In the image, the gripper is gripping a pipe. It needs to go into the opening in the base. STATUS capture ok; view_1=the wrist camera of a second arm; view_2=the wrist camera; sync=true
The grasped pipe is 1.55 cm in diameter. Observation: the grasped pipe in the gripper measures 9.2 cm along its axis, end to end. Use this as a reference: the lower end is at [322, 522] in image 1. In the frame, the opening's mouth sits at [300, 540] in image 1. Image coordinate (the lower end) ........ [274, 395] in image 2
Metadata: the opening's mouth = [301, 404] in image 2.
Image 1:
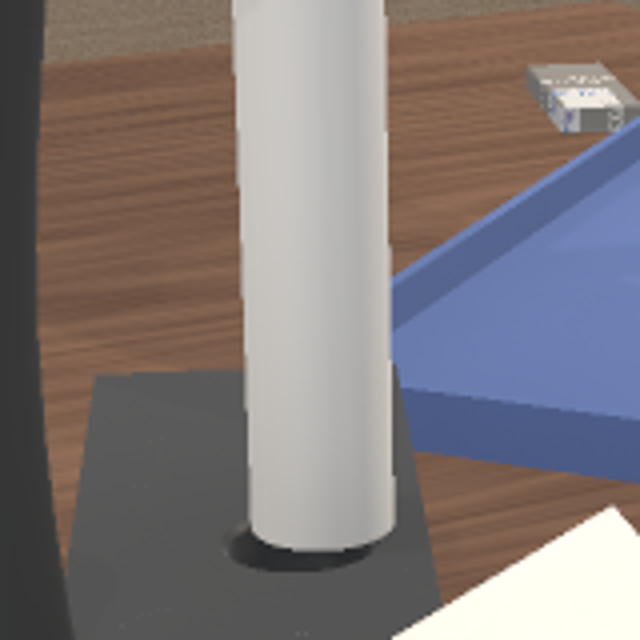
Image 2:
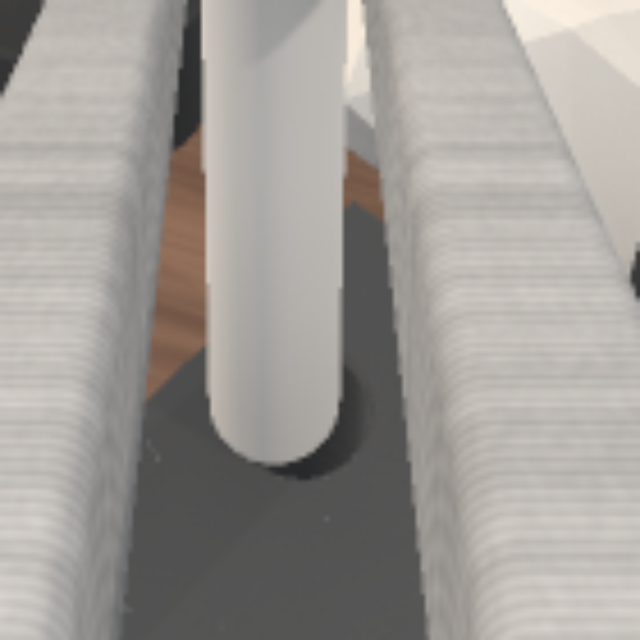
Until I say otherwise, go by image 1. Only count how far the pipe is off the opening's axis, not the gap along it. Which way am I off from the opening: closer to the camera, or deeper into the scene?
Deeper into the scene.
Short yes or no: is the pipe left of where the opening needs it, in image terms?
No
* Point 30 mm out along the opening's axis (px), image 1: [292, 274]
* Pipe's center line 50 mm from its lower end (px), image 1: [310, 71]
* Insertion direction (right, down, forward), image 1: [0.01, 0.95, 0.31]
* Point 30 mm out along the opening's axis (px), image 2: [303, 200]
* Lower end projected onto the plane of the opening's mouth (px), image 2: [274, 403]
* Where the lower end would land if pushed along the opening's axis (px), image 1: [322, 532]
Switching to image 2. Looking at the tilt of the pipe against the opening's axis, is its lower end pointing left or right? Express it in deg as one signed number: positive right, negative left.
0
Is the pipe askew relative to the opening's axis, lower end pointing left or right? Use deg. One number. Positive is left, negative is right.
0
